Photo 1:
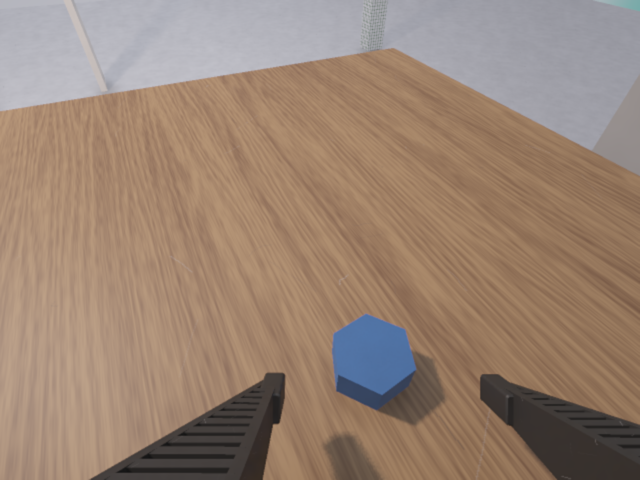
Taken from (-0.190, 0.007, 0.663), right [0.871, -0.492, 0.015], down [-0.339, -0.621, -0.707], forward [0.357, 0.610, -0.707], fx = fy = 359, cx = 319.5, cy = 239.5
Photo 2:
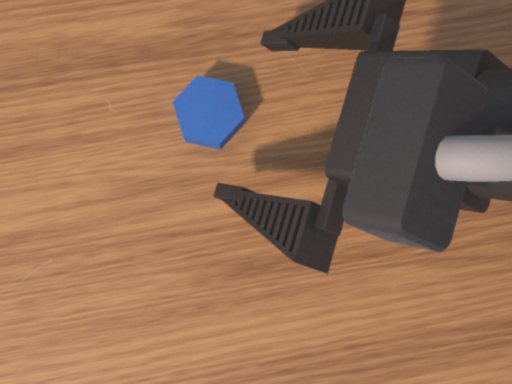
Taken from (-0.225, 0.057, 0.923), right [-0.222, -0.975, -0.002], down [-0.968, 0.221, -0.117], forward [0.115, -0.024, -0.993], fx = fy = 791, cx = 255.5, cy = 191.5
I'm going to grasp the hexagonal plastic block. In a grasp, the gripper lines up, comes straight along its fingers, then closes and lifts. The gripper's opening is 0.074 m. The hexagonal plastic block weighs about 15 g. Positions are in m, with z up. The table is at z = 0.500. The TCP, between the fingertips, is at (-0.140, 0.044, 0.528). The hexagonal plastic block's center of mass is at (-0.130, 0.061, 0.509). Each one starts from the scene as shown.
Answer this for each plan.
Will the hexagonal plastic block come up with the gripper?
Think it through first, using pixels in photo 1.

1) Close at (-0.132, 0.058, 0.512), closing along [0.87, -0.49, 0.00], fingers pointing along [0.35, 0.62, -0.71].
Open fingertips: (289, 364) and (456, 365)
Their height above the table: 0.012 m
Way in: clear.
The fingers overlap it by 0.011 m from their tips.
Width at the pads: 0.033 m
Once gripped, the pads press on it head-on.
Weight: about 15 g
Center of mass: (371, 359)
The pads can hold that.
Answer: Yes

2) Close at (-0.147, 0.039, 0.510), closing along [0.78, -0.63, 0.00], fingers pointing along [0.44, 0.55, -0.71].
Open fingertips: (278, 407) and (463, 441)
Their height above the table: 0.010 m
Way in: clear.
Between the pads: nothing. They close 0.011 m short of it.
Answer: No

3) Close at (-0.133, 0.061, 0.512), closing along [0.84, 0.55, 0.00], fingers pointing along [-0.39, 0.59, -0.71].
Open fingertips: (329, 440) and (393, 299)
Their height above the table: 0.012 m
Way in: clear.
The fingers overlap it by 0.011 m from their tips.
Width at the pads: 0.032 m
Once gripped, the pads press on it head-on.
Weight: about 15 g
Center of mass: (371, 359)
The pads can hold that.
Answer: Yes

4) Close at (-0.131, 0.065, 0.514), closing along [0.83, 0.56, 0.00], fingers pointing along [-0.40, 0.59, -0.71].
Open fingertips: (331, 427) and (392, 289)
Their height above the table: 0.014 m
Way in: clear.
The fingers overlap it by 0.007 m from their tips.
Width at the pads: 0.032 m
Once gripped, the pads press on it head-on.
Weight: about 15 g
Center of mass: (371, 359)
The pads can hold that.
Answer: Yes

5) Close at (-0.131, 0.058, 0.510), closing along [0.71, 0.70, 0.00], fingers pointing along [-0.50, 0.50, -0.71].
Open fingertips: (356, 454) and (385, 299)
Their height above the table: 0.010 m
Way in: clear.
The fingers overlap it by 0.013 m from their tips.
Width at the pads: 0.034 m
Once gripped, the pads press on it about 5° from head-on.
Weight: about 15 g
Center of mass: (371, 359)
The pads can hold that.
Answer: Yes

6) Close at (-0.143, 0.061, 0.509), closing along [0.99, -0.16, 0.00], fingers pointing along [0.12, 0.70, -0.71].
Open fingertips: (267, 402) and (421, 347)
Their height above the table: 0.009 m
Way in: clear.
The fingers overlap it by 0.015 m from their tips.
Width at the pads: 0.034 m
Once gripped, the pads press on it about 5° from head-on.
Weight: about 15 g
Center of mass: (371, 359)
The pads can hold that.
Answer: Yes
